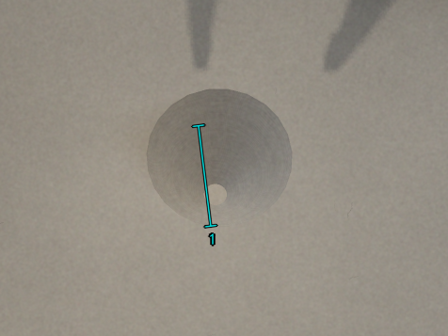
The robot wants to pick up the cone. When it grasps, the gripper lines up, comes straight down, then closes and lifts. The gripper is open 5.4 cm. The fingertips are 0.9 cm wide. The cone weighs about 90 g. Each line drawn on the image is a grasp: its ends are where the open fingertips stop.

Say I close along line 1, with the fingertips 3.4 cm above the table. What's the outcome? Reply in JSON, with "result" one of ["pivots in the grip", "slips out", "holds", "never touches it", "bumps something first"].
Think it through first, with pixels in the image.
Open fingertips: (198, 125) and (210, 226)
Way in: clear.
The fingers overlap it by 1.3 cm from their tips.
They meet a corner or a slope.
That's too steep for friction to hold.
Answer: {"result": "slips out"}
